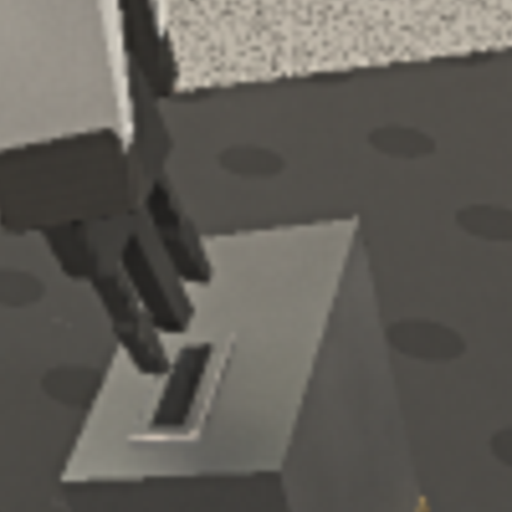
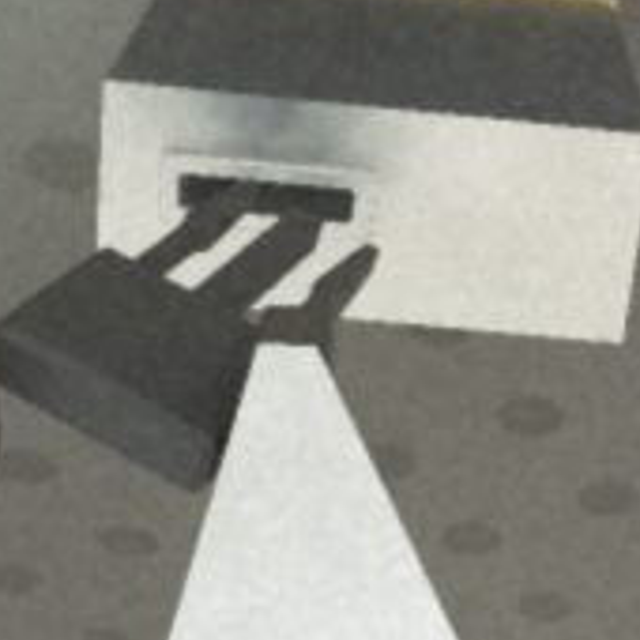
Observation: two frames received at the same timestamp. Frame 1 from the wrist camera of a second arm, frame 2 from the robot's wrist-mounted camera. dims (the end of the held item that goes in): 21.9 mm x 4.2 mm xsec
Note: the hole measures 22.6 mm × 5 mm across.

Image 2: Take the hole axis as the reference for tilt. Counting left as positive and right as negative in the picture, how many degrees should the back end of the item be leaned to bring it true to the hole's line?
-20°
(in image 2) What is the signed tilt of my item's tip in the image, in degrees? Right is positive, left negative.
20°
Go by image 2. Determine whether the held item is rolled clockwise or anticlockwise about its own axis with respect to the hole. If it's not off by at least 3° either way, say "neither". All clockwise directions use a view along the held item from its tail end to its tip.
clockwise
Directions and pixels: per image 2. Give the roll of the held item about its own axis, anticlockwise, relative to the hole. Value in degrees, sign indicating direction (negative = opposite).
-14
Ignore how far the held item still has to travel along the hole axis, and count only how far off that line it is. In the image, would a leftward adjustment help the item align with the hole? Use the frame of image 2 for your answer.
Yes
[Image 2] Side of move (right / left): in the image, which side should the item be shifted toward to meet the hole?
Left
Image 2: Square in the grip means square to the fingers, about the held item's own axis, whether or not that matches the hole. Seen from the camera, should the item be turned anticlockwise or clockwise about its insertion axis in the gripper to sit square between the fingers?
Anticlockwise
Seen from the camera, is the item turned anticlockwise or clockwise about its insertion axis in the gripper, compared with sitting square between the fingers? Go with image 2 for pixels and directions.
Clockwise
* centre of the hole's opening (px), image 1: [182, 385]
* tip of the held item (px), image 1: [177, 322]
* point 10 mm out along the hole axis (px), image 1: [166, 330]
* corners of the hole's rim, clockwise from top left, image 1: [181, 346], [215, 343], [183, 426], [148, 429]
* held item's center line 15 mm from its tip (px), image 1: [146, 262]
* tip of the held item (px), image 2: [306, 226]
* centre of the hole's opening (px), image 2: [265, 198]
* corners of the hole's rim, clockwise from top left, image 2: [177, 172], [356, 189], [352, 224], [175, 207]
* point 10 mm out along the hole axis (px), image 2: [256, 232]
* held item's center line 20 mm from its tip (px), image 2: [228, 292]
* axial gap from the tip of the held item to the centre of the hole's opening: 7.7 mm
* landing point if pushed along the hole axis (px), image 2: [311, 200]
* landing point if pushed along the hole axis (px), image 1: [188, 364]
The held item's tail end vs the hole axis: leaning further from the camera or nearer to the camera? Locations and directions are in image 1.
nearer
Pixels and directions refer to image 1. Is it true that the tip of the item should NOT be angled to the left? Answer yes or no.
no
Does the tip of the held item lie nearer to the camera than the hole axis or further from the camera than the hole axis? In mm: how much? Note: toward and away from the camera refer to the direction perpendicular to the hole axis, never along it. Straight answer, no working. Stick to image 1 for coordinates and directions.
5.6 mm further
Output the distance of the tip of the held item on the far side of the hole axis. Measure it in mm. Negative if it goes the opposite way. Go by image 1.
5.6
